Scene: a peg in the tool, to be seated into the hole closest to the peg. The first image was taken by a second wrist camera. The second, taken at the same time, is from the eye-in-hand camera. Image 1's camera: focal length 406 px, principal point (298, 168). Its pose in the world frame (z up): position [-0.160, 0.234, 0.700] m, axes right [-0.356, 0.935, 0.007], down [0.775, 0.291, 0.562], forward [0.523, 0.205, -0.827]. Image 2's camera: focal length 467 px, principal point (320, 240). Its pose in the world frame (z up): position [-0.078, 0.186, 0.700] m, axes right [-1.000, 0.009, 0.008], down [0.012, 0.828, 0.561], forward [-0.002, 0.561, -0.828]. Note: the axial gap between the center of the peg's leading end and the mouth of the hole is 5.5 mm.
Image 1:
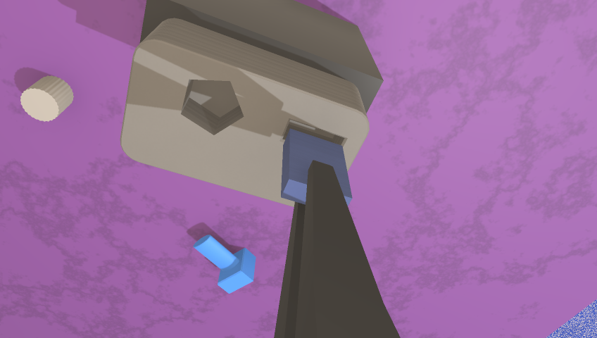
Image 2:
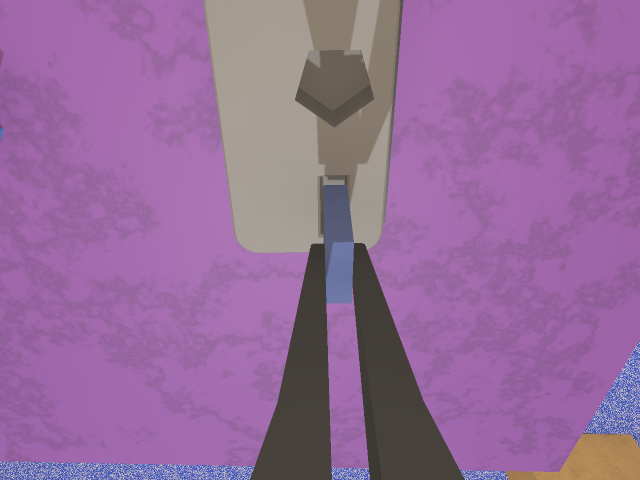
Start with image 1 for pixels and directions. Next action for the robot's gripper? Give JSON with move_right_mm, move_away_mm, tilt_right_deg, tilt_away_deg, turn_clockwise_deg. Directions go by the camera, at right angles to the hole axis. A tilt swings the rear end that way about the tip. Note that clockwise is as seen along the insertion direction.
{"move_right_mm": 0.5, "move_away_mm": 0.5, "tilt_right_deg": 0, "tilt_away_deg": 0, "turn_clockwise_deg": 0}
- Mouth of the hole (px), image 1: (313, 139)
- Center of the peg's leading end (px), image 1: (312, 145)
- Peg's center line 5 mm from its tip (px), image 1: (313, 151)
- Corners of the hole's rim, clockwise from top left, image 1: (290, 120), (344, 139), (335, 157), (282, 140)
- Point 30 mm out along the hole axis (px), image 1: (316, 182)
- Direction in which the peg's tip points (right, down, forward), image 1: [-0.01, -0.56, 0.83]
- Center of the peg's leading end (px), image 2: (334, 213)
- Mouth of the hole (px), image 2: (333, 207)
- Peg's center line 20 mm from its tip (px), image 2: (337, 246)
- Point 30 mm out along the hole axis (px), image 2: (336, 256)
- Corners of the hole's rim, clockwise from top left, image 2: (320, 177), (347, 177), (346, 235), (320, 235)
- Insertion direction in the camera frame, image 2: [-0.01, -0.56, 0.83]
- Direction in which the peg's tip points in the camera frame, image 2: [-0.01, -0.56, 0.83]
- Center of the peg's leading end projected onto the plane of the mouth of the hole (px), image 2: (334, 205)
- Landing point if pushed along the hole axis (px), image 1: (312, 138)
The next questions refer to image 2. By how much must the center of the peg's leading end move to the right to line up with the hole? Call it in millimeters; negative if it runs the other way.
-0.3
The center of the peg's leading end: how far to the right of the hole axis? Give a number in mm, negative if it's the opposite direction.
0.3
